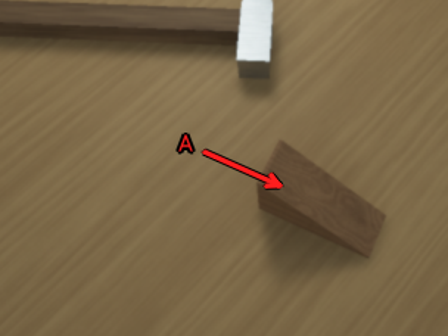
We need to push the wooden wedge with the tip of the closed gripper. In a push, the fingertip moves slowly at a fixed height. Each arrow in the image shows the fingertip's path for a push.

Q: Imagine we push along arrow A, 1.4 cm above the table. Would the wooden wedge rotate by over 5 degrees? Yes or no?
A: No
